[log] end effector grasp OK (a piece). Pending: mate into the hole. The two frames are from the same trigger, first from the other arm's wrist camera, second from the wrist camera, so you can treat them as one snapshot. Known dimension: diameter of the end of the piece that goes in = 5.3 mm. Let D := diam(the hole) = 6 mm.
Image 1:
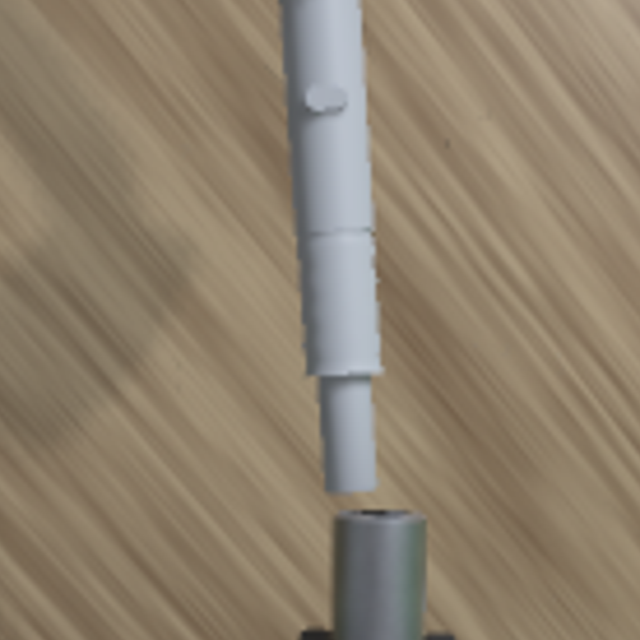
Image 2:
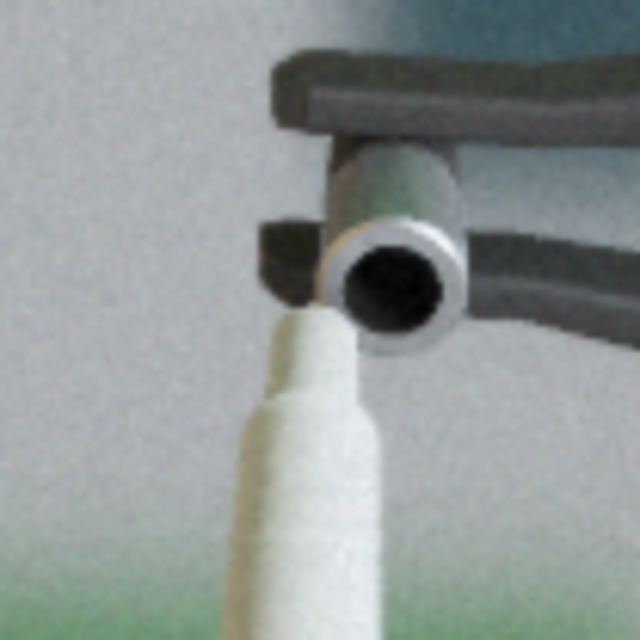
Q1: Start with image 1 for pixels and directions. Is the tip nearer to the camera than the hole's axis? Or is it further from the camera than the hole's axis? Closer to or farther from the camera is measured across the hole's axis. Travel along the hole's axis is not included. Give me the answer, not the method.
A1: further
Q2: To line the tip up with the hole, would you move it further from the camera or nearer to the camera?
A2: nearer
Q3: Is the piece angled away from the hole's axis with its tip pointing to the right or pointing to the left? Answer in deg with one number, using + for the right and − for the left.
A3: 5
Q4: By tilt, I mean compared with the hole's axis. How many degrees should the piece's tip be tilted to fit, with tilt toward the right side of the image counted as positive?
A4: -5°
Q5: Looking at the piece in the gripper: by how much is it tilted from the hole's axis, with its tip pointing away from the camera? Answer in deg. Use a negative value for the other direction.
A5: 1
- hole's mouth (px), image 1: (380, 513)
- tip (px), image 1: (351, 490)
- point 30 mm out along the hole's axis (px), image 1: (387, 198)
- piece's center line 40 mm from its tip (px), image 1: (324, 77)
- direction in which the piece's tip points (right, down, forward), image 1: [0.06, 0.99, 0.13]
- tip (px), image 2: (313, 342)
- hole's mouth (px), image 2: (392, 291)
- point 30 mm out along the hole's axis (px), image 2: (389, 554)
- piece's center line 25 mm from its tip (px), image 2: (301, 598)
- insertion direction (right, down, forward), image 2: [0.05, -0.47, 0.88]
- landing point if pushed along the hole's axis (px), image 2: (314, 328)
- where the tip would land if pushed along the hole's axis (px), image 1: (350, 509)
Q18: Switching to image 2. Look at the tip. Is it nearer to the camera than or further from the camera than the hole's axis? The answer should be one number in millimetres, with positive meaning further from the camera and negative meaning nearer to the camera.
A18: 2.8
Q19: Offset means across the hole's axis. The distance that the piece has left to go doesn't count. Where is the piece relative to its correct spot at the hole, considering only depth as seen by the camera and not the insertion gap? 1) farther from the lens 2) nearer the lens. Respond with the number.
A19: 1
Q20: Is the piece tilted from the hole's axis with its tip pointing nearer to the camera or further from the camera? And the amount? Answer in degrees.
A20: nearer, 5 degrees
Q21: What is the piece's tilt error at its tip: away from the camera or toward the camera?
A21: The tip is off by 5° toward the camera.
